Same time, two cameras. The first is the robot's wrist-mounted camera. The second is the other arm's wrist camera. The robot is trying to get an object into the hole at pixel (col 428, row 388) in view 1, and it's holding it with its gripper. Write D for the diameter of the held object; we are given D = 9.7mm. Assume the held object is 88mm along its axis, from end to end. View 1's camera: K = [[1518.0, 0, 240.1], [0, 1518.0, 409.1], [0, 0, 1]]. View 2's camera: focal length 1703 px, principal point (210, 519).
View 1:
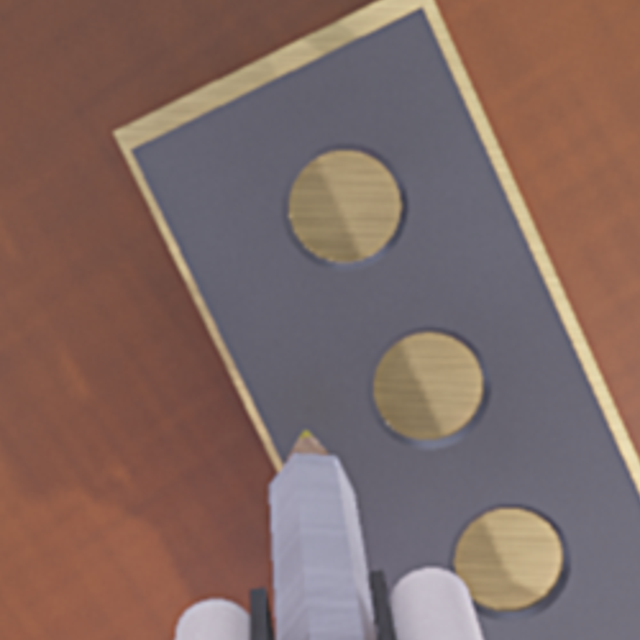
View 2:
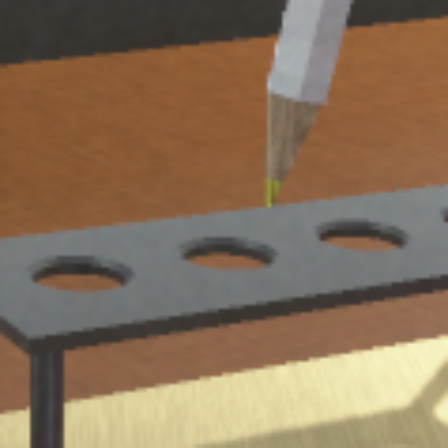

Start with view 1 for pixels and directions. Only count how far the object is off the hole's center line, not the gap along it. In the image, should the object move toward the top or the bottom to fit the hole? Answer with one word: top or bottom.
top

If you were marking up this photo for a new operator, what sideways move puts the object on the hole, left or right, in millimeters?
Right, 16.3 mm

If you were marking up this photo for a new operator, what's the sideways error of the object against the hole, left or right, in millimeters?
Left, 16.3 mm

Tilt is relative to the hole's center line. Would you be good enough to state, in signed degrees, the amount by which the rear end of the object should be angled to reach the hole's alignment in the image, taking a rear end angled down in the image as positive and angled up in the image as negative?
-10.4°

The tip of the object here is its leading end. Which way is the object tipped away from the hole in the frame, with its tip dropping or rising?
rising

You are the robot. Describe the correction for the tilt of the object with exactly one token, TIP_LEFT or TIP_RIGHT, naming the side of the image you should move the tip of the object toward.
TIP_RIGHT

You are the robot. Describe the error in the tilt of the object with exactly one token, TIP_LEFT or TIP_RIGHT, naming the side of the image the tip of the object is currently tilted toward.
TIP_LEFT
